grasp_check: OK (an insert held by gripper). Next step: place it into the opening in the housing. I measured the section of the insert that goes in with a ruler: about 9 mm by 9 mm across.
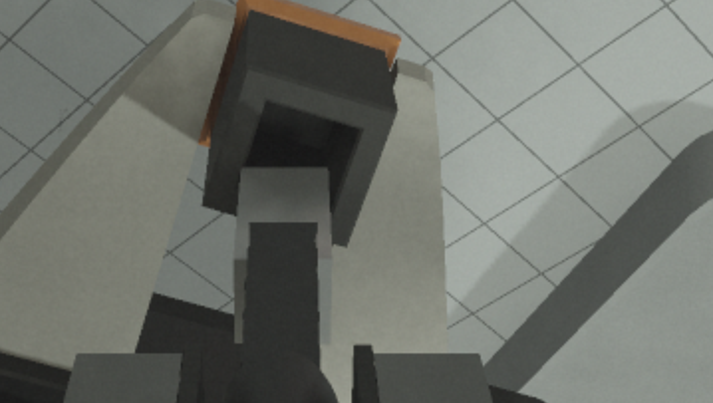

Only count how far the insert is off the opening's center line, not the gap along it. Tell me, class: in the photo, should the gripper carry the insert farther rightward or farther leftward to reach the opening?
It should carry it farther rightward.

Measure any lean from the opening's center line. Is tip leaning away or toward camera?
toward

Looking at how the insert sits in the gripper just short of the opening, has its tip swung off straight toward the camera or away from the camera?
Its tip has swung 2° toward the camera.

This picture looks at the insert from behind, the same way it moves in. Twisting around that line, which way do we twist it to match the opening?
Clockwise.

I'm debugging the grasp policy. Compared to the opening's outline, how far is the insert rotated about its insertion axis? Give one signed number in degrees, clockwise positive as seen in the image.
-17°

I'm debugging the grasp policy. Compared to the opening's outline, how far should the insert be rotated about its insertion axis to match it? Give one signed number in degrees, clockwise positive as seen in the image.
17°

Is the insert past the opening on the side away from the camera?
Yes
